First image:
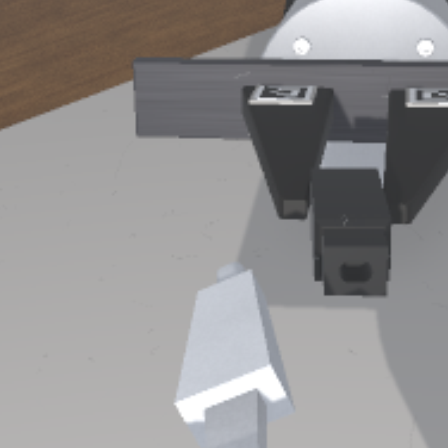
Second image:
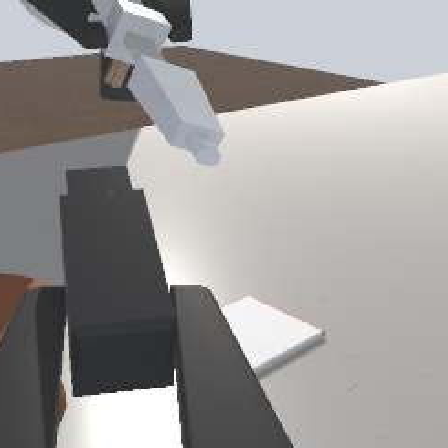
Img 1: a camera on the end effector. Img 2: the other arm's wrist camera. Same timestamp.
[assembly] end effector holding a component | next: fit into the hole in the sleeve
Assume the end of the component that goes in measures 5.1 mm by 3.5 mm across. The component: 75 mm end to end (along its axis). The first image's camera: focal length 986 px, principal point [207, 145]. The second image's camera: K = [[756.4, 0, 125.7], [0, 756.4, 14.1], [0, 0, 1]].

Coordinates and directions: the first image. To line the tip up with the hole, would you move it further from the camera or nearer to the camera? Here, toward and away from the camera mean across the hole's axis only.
Further

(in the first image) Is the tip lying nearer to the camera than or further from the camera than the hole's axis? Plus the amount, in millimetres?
Nearer, 2 mm

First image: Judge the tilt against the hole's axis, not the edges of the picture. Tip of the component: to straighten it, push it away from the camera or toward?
Away

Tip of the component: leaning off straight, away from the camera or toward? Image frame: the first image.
Toward

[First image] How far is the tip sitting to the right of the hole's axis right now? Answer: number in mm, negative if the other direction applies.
-21

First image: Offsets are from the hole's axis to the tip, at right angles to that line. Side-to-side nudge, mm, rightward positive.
21 mm

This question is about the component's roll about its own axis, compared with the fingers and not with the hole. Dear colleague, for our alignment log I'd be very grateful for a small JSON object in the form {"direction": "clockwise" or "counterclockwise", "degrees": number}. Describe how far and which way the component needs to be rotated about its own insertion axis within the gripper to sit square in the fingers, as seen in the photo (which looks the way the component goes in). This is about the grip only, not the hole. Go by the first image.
{"direction": "clockwise", "degrees": 24}

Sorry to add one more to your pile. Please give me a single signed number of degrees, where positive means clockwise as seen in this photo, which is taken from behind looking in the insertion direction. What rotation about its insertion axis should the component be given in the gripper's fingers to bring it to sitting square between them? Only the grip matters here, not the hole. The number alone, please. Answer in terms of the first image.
24

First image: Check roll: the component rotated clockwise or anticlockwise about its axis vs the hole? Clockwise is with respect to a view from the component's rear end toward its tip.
Anticlockwise

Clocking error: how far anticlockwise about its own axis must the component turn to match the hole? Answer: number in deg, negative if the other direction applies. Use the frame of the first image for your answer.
-24

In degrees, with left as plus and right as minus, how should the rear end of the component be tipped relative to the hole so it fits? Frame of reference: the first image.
+4°

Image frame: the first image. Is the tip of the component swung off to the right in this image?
No.
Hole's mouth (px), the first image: [355, 271]
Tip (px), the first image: [230, 272]
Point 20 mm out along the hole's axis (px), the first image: [364, 326]
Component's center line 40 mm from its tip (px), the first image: [235, 417]
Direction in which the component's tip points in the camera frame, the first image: [0.01, -0.36, 0.93]
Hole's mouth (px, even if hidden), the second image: [96, 190]
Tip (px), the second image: [208, 157]
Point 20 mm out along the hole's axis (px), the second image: [87, 132]
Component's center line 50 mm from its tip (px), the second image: [149, 59]
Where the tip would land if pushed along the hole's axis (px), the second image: [214, 172]
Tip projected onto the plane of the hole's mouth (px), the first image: [232, 261]
